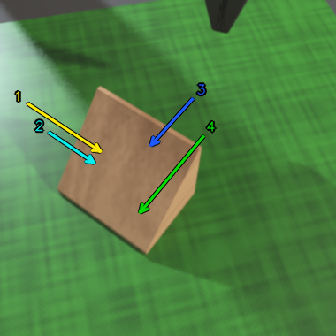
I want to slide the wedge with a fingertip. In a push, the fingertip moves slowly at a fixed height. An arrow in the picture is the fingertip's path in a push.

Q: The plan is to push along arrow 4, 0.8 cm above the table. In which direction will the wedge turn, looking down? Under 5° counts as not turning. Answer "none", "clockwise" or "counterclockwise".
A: clockwise
